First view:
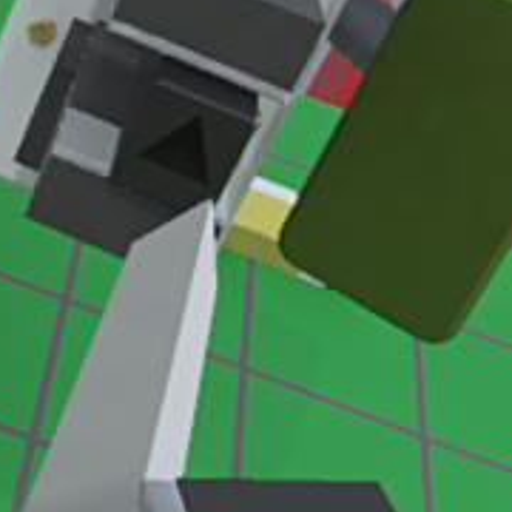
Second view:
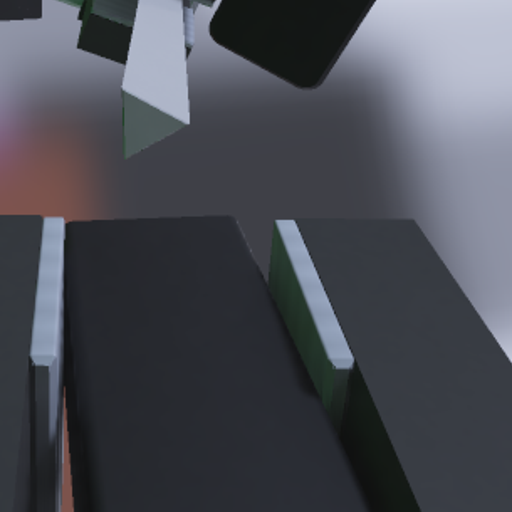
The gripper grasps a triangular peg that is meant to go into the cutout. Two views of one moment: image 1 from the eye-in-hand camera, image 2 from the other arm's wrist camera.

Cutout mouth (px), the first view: (181, 152)
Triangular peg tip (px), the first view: (186, 242)
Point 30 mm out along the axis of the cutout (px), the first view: (161, 277)
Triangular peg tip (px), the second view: (145, 124)
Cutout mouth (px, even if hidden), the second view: (147, 283)
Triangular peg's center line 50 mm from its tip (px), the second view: (153, 28)
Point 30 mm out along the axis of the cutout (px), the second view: (108, 127)
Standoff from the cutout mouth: 29.0 mm
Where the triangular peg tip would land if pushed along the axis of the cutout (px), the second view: (196, 273)
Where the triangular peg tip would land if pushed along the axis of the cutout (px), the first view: (202, 125)

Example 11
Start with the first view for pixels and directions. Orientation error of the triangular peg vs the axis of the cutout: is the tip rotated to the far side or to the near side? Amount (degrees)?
Far side, 12°

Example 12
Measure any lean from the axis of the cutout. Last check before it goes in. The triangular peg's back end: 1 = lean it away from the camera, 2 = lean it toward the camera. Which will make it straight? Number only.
1

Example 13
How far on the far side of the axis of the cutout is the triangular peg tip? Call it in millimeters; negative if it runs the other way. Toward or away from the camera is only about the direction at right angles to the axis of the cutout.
-3.8

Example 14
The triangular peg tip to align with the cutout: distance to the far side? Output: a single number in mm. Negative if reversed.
3.8

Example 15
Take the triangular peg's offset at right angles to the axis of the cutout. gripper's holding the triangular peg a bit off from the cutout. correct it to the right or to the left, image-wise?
to the left

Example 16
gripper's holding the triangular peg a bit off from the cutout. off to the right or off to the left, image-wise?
to the right

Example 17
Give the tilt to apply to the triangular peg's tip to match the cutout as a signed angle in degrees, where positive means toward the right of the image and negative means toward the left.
-2°

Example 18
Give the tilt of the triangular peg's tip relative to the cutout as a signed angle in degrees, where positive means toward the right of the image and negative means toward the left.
+2°
